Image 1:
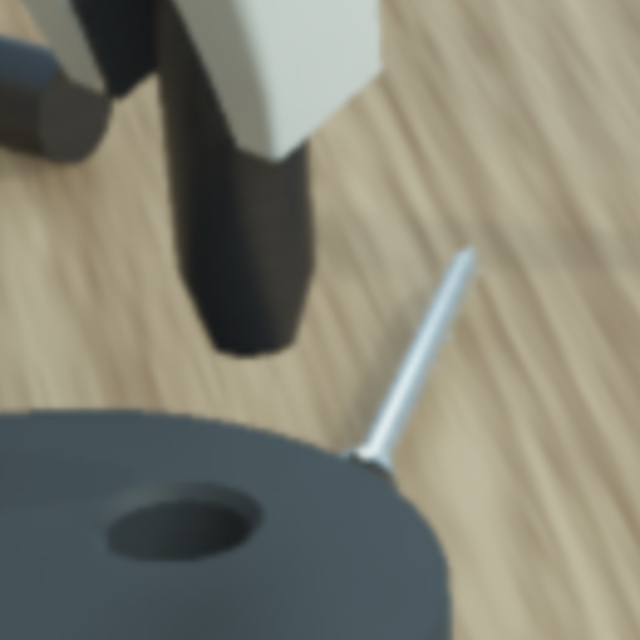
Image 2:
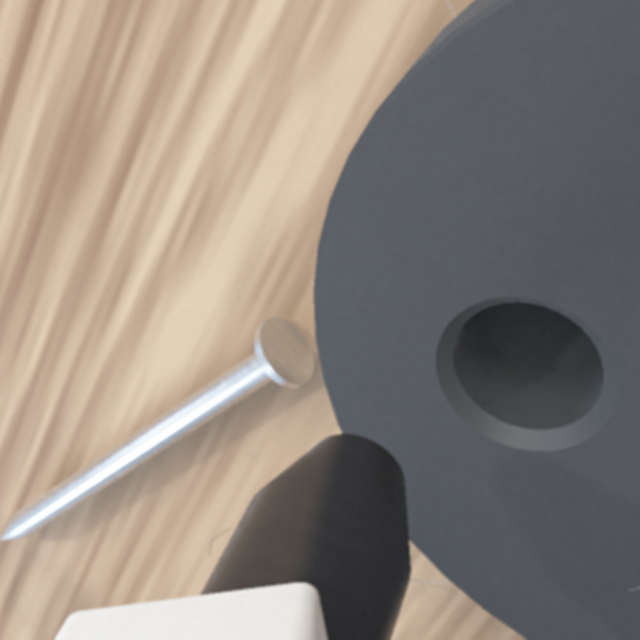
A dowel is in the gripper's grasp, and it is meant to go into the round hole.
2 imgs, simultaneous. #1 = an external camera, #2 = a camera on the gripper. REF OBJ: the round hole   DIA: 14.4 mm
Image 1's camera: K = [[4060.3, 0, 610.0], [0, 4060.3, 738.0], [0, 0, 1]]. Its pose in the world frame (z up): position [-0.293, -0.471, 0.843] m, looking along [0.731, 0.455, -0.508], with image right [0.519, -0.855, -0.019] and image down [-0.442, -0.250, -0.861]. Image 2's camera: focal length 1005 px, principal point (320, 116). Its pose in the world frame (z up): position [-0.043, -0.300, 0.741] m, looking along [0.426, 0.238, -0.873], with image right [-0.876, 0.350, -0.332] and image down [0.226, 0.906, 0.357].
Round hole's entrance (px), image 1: (176, 521)
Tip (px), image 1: (254, 341)
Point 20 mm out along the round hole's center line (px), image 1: (161, 335)
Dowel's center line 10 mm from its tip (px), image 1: (245, 246)
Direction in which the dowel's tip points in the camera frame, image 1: [0.04, 0.87, 0.49]
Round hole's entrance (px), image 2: (524, 375)
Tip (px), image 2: (357, 473)
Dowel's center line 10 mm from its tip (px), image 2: (319, 562)
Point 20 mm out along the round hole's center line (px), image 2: (484, 525)
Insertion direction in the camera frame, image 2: [0.33, -0.36, 0.87]
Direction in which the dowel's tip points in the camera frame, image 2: [0.33, -0.39, 0.86]
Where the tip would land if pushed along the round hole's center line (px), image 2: (402, 373)
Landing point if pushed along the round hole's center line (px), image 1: (263, 476)
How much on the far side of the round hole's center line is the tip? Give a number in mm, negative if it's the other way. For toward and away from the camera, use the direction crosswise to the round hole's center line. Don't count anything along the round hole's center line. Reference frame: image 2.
5
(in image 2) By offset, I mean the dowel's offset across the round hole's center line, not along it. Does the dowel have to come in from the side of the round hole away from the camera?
Yes
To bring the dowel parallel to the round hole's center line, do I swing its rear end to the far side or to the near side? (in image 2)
Near side
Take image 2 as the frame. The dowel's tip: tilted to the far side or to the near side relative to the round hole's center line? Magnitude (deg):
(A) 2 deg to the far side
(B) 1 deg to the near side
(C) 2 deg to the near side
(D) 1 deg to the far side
C
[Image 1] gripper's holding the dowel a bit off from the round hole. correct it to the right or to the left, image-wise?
to the left
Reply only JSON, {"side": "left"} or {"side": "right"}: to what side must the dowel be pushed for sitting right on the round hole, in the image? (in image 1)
{"side": "left"}
